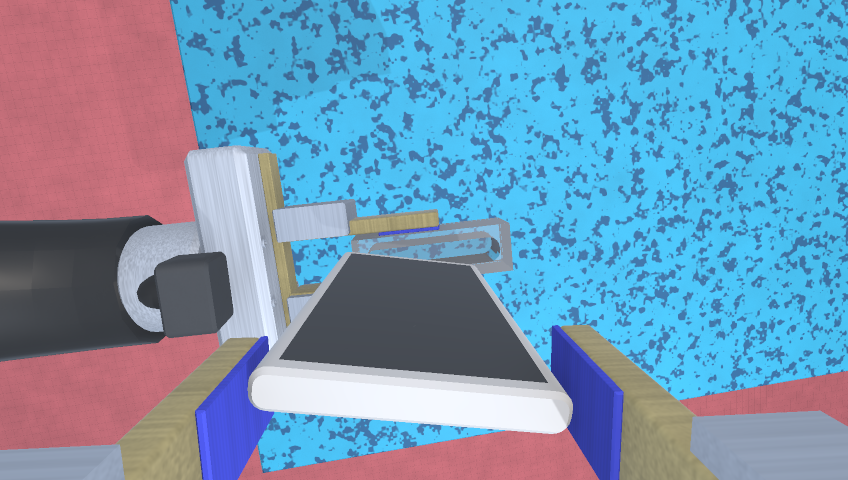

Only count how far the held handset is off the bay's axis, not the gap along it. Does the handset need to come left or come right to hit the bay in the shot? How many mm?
Right, 12.8 mm

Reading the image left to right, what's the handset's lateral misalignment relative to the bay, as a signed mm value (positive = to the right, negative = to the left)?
-12.8 mm

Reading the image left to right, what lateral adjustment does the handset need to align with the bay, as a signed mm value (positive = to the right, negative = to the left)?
+12.8 mm

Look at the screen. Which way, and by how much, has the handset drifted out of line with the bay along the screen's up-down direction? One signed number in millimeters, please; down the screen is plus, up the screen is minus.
+3.3 mm

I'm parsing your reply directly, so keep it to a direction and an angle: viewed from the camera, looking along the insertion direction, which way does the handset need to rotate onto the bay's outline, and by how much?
counterclockwise 13°

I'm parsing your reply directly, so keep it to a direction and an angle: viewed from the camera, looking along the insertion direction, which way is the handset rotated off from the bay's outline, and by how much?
clockwise 13°

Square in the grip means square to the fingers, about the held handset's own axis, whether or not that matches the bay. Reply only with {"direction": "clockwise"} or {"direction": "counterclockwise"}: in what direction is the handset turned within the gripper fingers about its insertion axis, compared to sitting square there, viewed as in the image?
{"direction": "clockwise"}

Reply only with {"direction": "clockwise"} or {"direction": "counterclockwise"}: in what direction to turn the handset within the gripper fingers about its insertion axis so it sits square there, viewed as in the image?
{"direction": "counterclockwise"}

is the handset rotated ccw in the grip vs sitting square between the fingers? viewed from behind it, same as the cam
no
